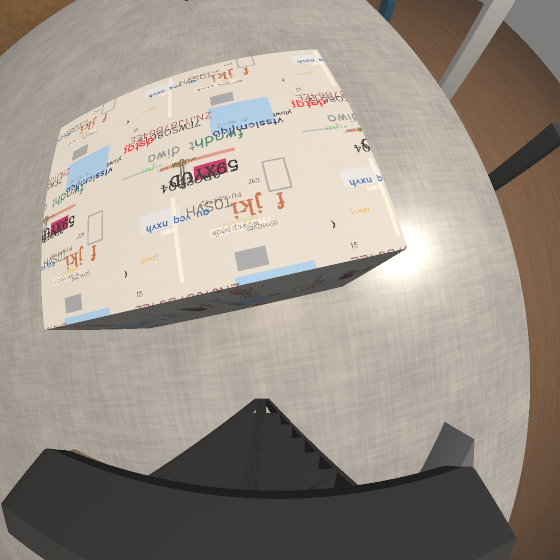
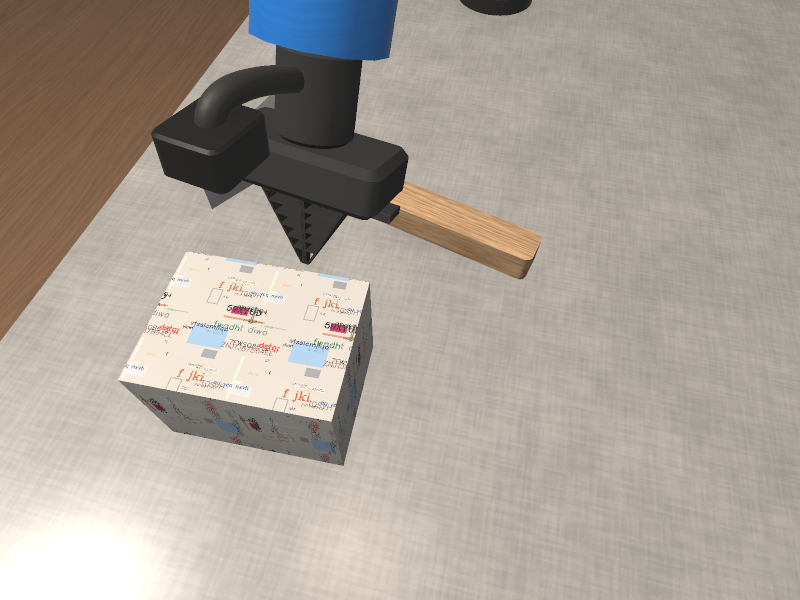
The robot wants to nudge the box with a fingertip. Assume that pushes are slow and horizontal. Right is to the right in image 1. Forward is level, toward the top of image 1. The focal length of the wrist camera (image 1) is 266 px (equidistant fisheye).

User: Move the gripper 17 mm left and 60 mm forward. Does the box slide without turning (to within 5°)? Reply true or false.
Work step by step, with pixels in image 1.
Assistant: The push goes from [262, 402] to [225, 266].
In image 1, it goes mostly up.
The center of mass is at [208, 206]. Projected to the push's height, it's at [217, 219].
The push's line passes through the center of mass.
Pushing up, through the center of mass, slides it with almost no turn.
Answer: true

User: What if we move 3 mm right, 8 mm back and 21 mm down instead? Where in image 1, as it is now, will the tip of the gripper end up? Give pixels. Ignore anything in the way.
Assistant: [270, 404]

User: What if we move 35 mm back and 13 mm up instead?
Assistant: [261, 483]

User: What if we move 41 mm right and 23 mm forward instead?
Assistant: [356, 349]
